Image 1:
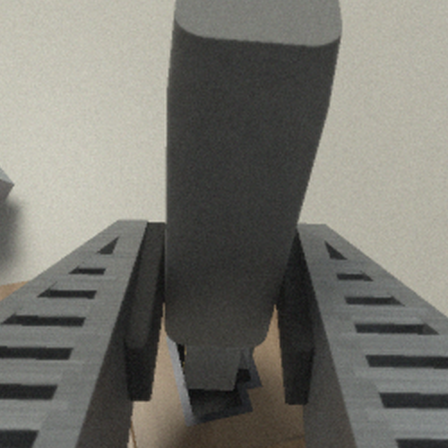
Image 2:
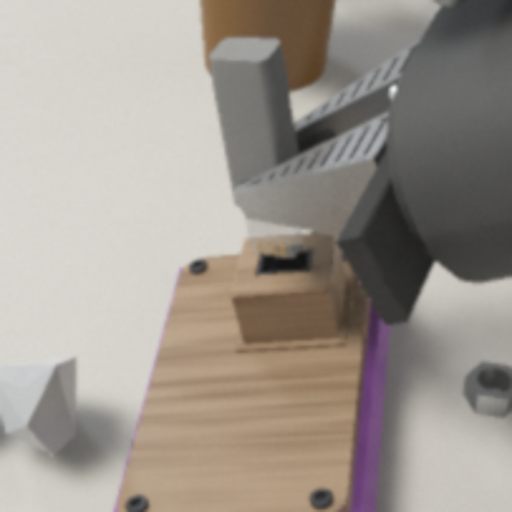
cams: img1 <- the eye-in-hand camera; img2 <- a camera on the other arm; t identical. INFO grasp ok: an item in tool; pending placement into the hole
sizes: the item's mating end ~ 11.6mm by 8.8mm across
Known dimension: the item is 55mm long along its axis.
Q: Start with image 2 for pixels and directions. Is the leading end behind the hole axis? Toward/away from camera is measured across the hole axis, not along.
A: yes

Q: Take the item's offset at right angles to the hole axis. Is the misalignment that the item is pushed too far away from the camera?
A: Yes

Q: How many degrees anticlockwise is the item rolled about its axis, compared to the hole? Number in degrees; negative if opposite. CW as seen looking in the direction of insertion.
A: -15

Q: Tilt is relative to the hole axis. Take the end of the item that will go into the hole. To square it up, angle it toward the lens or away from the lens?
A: Away from the lens

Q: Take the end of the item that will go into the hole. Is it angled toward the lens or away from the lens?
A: Toward the lens

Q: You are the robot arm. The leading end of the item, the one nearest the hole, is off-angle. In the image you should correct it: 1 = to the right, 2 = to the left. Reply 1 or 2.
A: 1

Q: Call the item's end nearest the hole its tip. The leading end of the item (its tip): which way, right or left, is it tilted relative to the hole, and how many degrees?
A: Left, 3°
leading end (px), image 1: (209, 351)
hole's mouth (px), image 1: (208, 372)
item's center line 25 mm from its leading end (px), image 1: (223, 240)
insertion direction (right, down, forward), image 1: [-0.01, 0.60, 0.80]
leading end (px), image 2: (277, 248)
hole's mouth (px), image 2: (284, 262)
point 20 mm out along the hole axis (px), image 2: (269, 197)
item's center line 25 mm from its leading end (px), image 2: (263, 162)
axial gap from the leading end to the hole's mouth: 4.2 mm
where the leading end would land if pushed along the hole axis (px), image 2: (280, 261)
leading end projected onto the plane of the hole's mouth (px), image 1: (209, 365)
